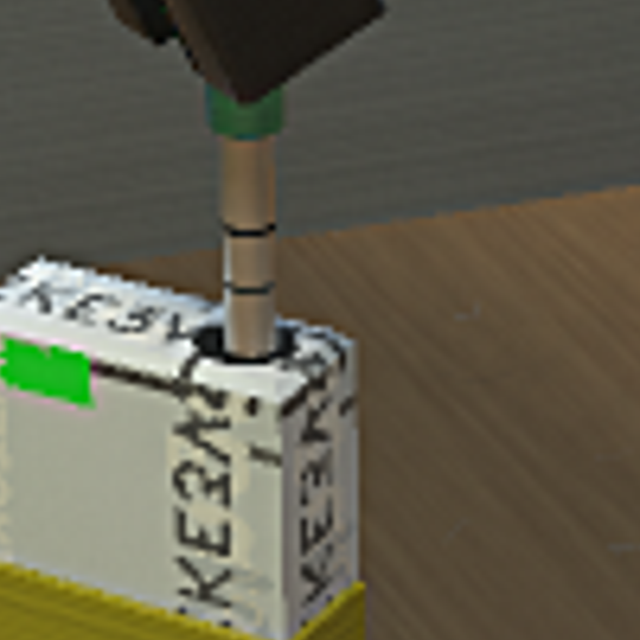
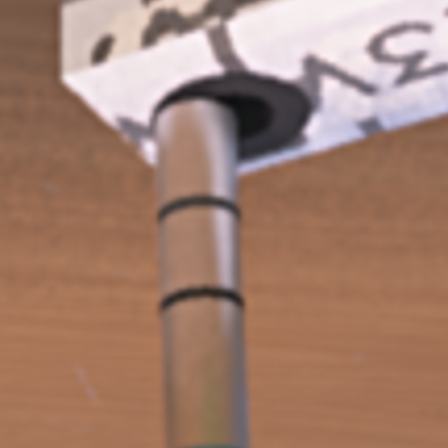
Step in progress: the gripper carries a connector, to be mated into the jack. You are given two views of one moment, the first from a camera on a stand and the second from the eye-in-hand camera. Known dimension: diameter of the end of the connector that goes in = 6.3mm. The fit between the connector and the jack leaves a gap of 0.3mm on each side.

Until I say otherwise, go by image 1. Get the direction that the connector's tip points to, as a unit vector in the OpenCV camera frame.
[0.05, 0.97, 0.22]

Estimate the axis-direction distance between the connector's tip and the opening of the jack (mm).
0 mm

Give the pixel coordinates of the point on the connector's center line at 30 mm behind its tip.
(246, 123)

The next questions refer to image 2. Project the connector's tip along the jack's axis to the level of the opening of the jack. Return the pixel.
(194, 111)

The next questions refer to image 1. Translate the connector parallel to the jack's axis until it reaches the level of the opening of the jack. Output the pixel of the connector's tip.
(251, 354)

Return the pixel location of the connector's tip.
(251, 352)

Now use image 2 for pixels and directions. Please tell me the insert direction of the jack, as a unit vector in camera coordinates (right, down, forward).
[-0.01, -0.95, 0.31]

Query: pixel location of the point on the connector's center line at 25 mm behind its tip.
(205, 409)

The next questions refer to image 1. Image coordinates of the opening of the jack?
(245, 343)

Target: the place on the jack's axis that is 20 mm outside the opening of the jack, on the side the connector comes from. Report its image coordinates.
(242, 191)

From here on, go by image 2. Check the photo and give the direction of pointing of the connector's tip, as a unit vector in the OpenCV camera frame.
[-0.01, -0.95, 0.31]

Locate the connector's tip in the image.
(194, 112)

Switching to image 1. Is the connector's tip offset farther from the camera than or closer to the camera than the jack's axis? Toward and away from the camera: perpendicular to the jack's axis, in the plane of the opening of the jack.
closer

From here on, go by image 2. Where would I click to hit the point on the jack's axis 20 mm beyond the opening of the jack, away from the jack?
(241, 350)

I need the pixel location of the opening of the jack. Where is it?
(231, 117)

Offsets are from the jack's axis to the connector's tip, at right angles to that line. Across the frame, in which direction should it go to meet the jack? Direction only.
right

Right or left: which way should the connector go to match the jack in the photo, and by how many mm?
Right, 3 mm
